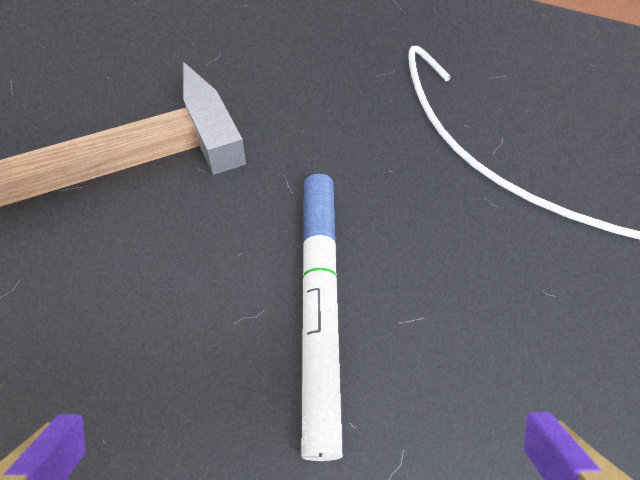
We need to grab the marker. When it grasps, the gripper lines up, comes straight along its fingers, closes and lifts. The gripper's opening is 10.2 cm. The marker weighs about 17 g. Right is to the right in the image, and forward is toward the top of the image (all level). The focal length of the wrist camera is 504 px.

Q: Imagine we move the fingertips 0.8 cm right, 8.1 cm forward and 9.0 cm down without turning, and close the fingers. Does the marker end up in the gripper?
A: Yes

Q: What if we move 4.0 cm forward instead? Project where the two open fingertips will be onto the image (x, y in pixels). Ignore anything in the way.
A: [122, 282] and [492, 283]

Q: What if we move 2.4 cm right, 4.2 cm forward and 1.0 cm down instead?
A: [216, 293] and [560, 294]

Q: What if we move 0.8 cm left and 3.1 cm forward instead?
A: [86, 310] and [469, 311]

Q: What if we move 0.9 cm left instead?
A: [44, 433] and [485, 431]

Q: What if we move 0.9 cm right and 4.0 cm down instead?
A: [166, 466] and [508, 464]
